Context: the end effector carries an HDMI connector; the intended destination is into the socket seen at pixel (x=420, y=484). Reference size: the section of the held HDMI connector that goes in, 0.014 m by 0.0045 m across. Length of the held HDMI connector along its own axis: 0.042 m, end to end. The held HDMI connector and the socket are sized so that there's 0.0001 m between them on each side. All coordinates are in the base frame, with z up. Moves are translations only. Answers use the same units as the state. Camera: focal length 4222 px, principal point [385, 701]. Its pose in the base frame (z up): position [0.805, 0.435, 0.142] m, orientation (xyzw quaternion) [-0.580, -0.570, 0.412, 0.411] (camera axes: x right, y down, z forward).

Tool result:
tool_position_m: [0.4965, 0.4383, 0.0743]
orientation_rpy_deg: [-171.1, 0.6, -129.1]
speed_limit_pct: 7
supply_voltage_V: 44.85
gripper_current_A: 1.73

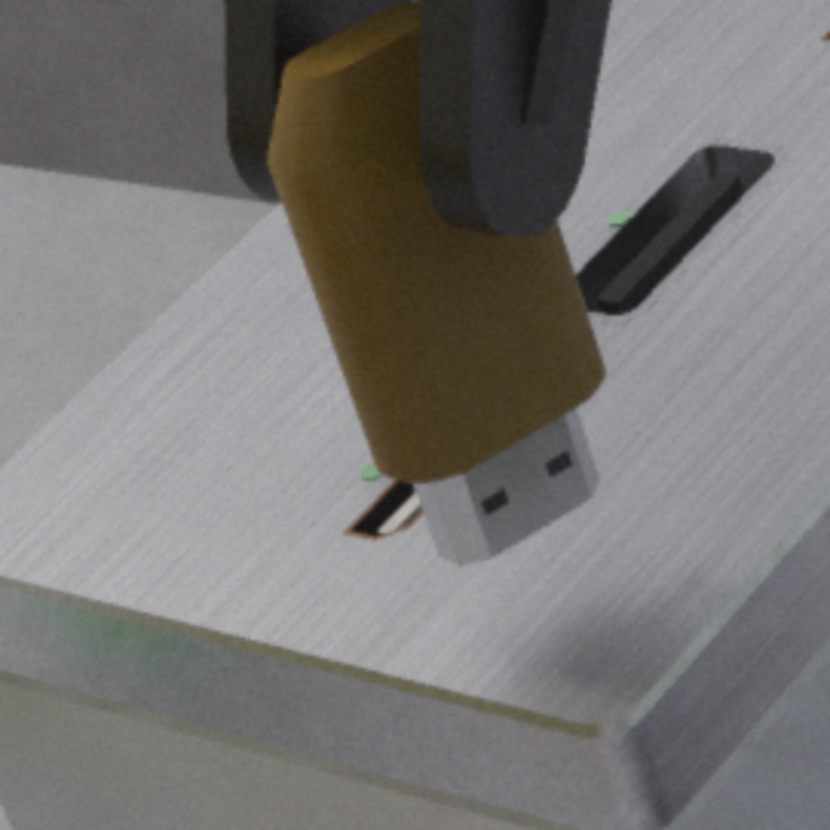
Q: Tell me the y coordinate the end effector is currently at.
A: 0.4383
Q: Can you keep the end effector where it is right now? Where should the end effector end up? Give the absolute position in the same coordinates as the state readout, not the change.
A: [0.4965, 0.4383, 0.0743]
